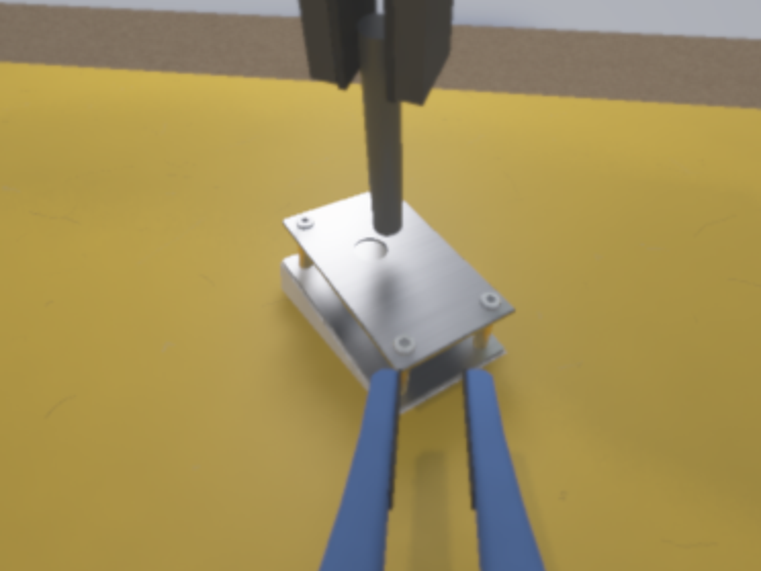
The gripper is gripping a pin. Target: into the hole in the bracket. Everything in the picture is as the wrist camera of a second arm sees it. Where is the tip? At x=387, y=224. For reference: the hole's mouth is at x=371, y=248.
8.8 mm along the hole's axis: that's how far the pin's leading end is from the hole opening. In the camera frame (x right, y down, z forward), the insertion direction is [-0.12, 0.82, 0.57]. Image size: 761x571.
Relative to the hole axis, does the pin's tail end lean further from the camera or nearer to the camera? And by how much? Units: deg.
14° nearer
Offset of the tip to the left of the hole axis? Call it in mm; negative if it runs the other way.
-4.4
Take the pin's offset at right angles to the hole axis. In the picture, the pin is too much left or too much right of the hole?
Too much right
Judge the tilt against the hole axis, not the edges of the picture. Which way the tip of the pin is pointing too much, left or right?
It points too much to the right.
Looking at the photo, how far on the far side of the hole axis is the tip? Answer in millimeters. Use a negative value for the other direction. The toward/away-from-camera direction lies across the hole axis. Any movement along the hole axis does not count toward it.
+2.2
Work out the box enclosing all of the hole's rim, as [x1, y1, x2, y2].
[353, 237, 388, 260]
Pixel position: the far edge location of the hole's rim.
x=372, y=237
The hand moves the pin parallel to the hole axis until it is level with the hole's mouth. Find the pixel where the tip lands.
x=385, y=245
